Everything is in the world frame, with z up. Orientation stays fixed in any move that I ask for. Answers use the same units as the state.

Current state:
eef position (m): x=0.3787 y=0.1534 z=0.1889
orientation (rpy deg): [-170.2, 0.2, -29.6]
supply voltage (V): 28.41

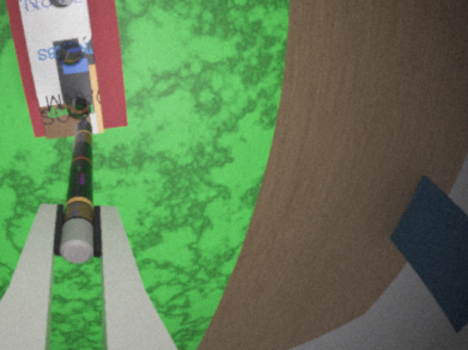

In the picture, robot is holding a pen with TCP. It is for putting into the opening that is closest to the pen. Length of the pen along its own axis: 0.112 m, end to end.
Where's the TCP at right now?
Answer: x=0.3787 y=0.1534 z=0.1889
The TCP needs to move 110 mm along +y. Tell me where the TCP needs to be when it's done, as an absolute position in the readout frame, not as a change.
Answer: x=0.3787 y=0.2634 z=0.1889
